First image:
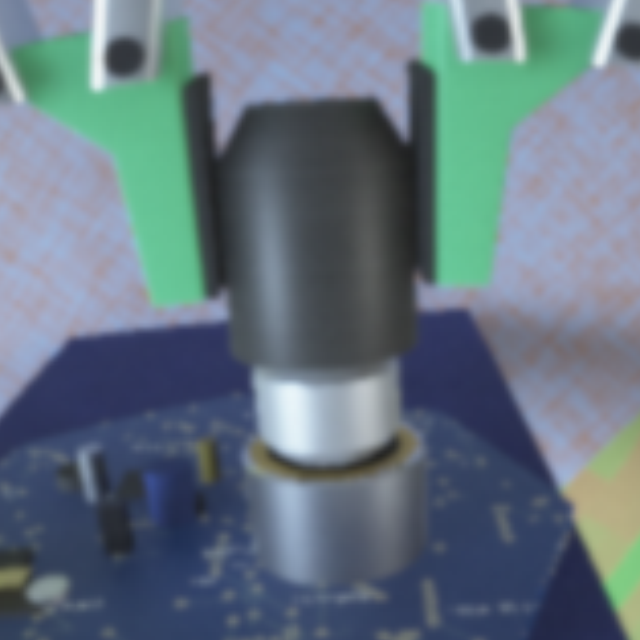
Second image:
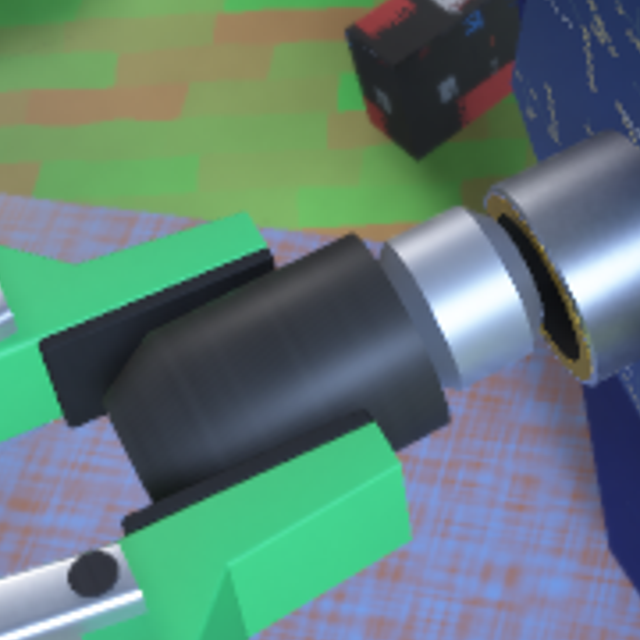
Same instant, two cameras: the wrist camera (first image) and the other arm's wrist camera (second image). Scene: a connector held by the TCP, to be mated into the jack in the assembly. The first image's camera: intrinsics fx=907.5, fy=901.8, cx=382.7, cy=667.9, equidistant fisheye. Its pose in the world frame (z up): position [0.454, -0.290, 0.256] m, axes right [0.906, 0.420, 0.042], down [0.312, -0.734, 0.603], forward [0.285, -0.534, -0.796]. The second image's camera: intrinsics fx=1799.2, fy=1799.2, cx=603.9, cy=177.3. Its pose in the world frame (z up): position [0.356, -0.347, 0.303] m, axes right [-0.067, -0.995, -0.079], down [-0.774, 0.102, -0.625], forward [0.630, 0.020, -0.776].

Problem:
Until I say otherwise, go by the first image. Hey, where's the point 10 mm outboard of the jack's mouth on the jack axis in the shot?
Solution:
[329, 375]
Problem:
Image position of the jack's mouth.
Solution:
[333, 444]
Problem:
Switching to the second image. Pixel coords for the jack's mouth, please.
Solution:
[538, 287]
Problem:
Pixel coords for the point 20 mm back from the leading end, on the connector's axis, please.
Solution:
[348, 354]
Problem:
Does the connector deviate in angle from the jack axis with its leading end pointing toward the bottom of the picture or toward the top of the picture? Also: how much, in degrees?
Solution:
0 degrees
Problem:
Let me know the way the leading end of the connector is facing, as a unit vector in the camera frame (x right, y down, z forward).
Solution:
[0.86, -0.44, 0.26]
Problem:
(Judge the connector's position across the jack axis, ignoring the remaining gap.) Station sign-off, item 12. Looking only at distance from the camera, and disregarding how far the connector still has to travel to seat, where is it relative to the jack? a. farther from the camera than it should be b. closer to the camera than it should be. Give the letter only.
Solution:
b
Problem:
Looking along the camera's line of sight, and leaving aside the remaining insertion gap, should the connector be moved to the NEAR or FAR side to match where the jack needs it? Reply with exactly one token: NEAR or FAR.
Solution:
FAR
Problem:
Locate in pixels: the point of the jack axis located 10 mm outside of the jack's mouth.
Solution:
[458, 329]
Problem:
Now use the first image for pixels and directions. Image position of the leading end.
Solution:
[330, 445]
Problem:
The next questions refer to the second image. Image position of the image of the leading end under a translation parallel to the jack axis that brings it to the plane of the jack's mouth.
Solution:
[533, 259]
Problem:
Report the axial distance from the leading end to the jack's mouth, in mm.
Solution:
2.3
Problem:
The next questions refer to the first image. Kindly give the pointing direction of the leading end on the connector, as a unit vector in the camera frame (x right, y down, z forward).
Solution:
[0.03, 0.80, 0.60]
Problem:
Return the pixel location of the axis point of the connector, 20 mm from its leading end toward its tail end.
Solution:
[321, 295]
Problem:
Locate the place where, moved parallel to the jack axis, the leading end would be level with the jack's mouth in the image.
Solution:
[331, 461]
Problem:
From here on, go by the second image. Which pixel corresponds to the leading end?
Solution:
[514, 268]
